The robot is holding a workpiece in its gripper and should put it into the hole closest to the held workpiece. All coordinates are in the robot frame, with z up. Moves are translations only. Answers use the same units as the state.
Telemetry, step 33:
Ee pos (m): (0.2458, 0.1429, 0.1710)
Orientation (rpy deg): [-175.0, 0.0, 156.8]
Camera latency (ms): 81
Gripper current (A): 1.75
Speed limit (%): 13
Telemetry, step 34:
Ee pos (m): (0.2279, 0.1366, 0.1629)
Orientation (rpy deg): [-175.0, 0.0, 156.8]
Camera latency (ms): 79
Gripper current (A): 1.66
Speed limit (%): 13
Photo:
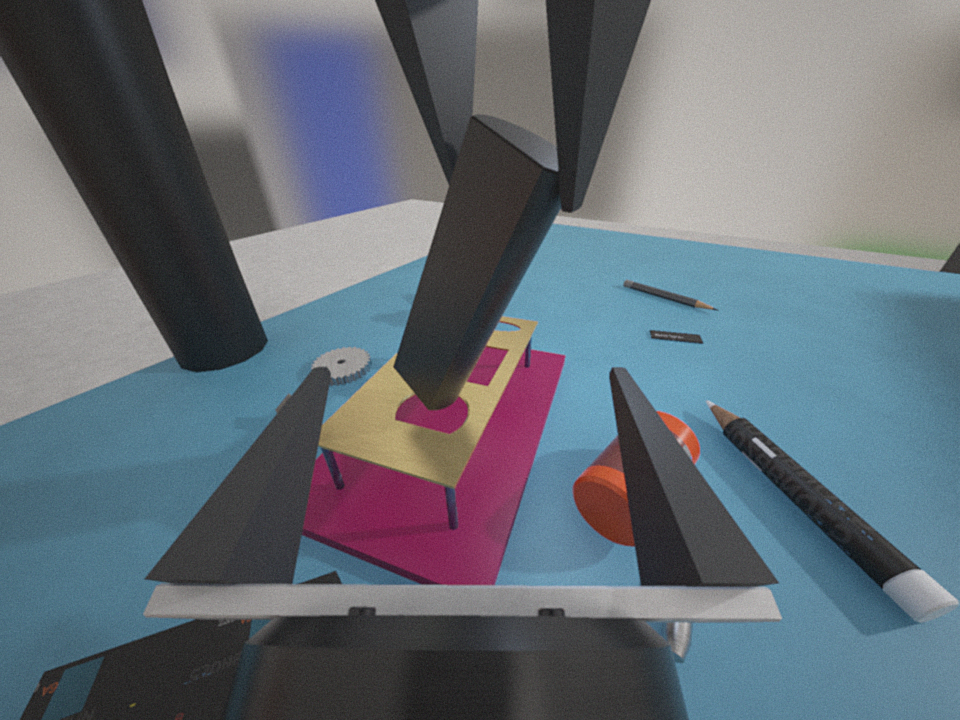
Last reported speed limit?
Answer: 13%

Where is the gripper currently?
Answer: (0.2279, 0.1366, 0.1629)

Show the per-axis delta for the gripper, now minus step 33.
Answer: (-0.0179, -0.0063, -0.0081)
